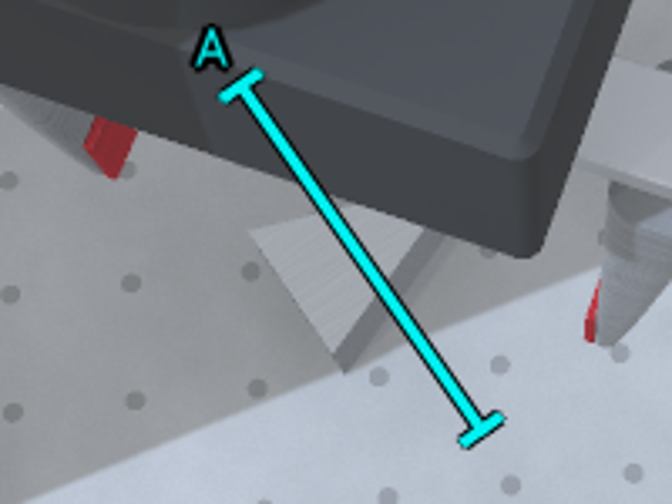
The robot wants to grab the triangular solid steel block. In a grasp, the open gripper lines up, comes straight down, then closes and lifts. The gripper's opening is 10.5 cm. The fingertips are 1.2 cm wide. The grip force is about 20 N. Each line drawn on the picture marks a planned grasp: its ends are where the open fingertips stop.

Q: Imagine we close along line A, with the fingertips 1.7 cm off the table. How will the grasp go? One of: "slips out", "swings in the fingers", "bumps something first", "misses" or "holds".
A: holds
